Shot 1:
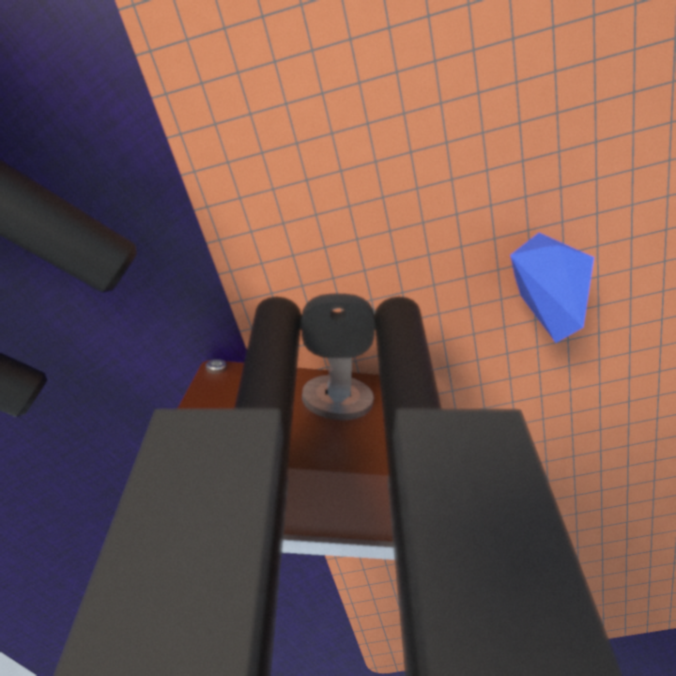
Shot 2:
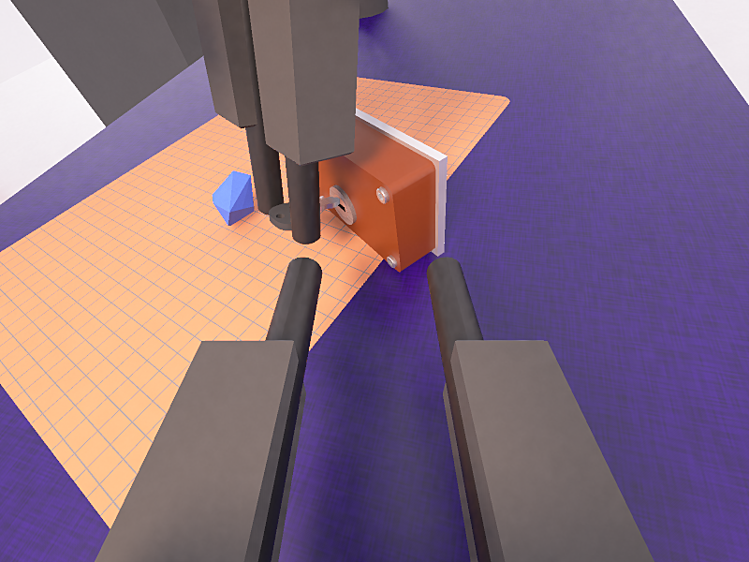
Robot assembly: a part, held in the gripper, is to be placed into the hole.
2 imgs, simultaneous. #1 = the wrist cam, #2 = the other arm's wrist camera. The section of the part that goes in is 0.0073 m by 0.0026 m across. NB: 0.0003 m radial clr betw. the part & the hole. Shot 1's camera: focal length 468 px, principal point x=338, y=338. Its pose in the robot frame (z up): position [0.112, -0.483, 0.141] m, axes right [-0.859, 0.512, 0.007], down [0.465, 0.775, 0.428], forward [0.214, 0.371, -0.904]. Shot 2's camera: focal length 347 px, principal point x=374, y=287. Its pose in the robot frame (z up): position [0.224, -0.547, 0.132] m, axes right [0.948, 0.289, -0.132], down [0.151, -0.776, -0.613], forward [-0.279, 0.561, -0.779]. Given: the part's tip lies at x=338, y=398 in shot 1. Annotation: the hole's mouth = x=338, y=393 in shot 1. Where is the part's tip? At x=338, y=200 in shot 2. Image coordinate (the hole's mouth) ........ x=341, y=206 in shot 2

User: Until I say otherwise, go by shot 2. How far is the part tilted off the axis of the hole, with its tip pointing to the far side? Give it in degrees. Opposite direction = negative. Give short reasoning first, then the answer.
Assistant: If it were straight, the part would be seen about 71° from end-on
It's seen about 57° from end-on
Its rear end leans 71 - 57 = 14° to the near side, so its tip points to the far side
Final answer: +14
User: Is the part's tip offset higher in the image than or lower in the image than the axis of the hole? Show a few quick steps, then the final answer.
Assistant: Tip at x=338, y=200, hole at x=341, y=206
Gap along the axis ≈ 0.6 mm
Pushed straight in, it lands at x=339, y=199
Its miss has a component of 6.4 px toward the top of the picture
Scale that way ≈ 2.01 px/mm
Offset = 6.4 / 2.01 = 3.2 mm
Final answer: higher
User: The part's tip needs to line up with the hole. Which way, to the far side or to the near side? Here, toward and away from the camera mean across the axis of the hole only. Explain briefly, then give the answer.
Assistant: Shot 2: tip at x=338, y=200, hole at x=341, y=206
Shot 1: tip at x=338, y=398, hole at x=338, y=393
Let g be the gap along the axis, d the offset away from shot 2's camera, and s the offset downward in shot 2
s ≈ -3.2 mm
In shot 2 it looks -0.3 mm out along the axis: 0.95 g + 0.32 d = -0.3
In shot 1 it looks 0.2 mm across the axis (right is positive): 0.73 d - 0.68 s = 0.2
Solving: g = 0.6 mm, d = -2.7 mm
Final answer: far side
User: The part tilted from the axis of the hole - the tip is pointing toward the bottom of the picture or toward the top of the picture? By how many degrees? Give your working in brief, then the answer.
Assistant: Tip at x=338, y=200
30 mm back along its center line: x=286, y=217
If it were straight, that would be at x=287, y=228
The difference has a component of 9.8 px toward the top of the picture
At about 2.2 px/mm, that's 9.8 / 2.2 = 4.5 mm
Its rear end leans asin(4.5 / 30) = 9° that way, so its tip points toward the bottom of the picture
Final answer: 9 deg down
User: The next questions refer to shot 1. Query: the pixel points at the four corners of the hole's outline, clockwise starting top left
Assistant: x=325, y=389, x=351, y=391, x=351, y=397, x=324, y=394
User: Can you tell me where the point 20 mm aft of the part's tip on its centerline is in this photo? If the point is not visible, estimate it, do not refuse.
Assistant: x=338, y=348
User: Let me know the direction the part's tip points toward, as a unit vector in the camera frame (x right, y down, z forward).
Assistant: [0.00, 0.75, 0.66]
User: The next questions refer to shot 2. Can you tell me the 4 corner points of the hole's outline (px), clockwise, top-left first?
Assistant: x=336, y=200, x=344, y=207, x=345, y=212, x=337, y=205
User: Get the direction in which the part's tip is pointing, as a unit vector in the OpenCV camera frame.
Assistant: [0.74, -0.40, 0.54]
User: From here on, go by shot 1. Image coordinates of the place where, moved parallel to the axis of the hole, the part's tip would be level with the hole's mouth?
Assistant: x=337, y=400
